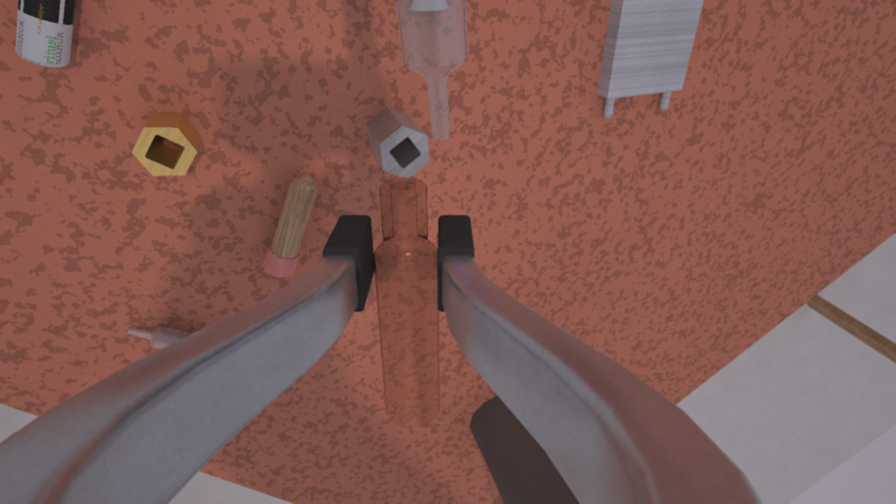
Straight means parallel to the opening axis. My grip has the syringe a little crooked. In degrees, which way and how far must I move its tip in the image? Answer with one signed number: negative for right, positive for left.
4°

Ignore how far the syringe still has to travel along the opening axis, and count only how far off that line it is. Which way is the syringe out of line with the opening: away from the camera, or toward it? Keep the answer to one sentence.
It is out of line away from the camera.

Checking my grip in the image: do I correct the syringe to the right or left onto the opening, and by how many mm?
Left, 8.3 mm

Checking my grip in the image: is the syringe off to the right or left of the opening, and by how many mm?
Right, 8.3 mm
